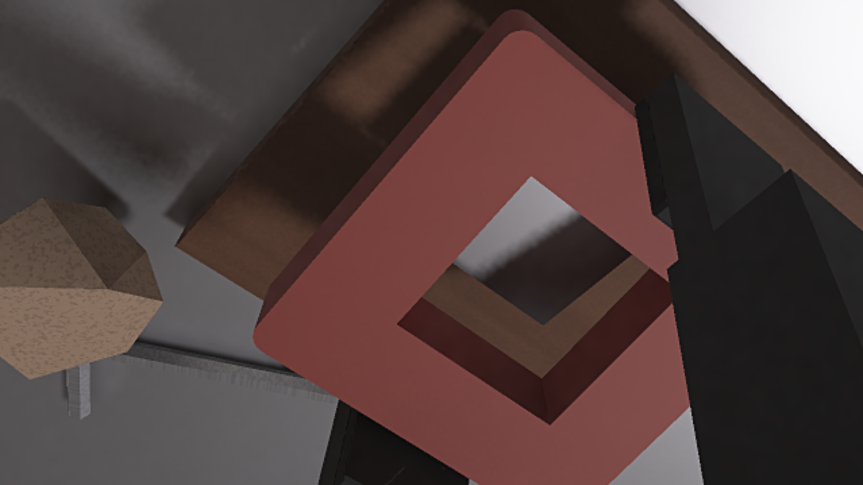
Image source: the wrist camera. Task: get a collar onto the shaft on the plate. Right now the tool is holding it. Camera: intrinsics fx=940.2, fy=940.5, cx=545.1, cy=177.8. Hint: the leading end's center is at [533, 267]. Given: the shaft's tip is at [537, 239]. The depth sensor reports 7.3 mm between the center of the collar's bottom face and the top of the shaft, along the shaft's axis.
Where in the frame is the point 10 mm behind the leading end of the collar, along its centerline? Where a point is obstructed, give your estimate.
[539, 302]

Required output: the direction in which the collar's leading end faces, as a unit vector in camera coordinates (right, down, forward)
[-0.10, -0.39, 0.92]

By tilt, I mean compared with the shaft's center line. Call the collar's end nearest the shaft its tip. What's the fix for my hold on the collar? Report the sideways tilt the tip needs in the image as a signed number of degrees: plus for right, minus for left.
7°

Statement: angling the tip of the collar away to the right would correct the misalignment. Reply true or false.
true

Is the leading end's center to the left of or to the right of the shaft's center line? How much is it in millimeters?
0.4 mm left

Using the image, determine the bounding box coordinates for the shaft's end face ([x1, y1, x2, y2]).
[421, 139, 654, 325]

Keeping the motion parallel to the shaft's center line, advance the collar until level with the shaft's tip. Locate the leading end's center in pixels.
[534, 237]

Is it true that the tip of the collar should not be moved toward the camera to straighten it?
No

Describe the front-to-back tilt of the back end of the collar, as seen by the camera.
Leaning toward the camera

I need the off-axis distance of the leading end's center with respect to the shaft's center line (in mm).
0.5
